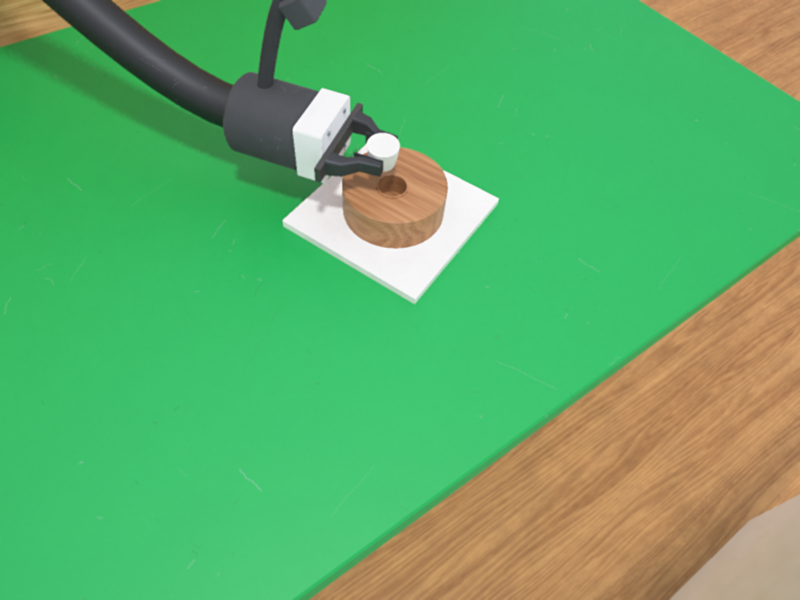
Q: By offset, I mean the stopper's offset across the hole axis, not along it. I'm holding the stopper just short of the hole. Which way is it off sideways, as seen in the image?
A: Left.
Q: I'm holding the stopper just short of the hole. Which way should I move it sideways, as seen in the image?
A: Right.
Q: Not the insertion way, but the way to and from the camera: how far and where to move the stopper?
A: 7 mm closer to the camera
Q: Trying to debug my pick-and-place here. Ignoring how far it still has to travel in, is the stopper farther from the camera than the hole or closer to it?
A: Farther
